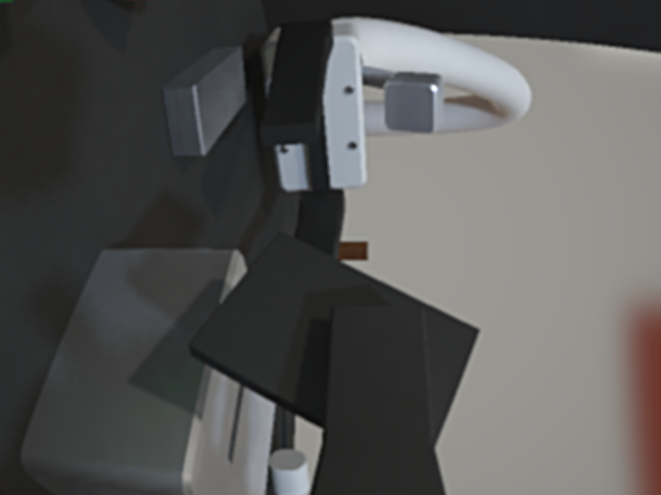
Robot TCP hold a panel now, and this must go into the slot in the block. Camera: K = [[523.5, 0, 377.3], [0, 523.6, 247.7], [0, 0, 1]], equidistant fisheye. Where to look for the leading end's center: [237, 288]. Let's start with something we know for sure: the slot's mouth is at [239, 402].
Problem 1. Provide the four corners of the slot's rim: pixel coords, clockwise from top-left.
[246, 345], [249, 355], [232, 464], [227, 457]
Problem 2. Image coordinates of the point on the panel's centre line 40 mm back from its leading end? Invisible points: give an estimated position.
[426, 386]
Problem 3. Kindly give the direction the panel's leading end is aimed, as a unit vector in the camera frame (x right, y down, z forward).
[-0.89, -0.44, 0.11]
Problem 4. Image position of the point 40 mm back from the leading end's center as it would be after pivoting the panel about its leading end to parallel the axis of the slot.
[448, 289]
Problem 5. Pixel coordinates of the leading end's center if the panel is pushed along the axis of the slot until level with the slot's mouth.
[195, 287]
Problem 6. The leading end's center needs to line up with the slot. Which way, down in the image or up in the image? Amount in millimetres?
down, 25.0 mm
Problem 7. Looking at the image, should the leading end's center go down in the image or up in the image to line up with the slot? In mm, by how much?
down, 25.0 mm
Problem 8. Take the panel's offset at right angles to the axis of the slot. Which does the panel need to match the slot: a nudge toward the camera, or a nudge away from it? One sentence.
It needs a nudge away from the camera.
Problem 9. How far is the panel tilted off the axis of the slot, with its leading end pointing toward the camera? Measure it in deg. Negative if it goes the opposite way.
-1
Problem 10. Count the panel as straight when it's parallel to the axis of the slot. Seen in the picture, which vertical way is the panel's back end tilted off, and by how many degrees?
Down, 27°
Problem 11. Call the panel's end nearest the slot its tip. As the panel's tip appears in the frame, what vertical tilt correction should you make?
Tip tilted down
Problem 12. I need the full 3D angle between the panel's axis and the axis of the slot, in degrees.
27°
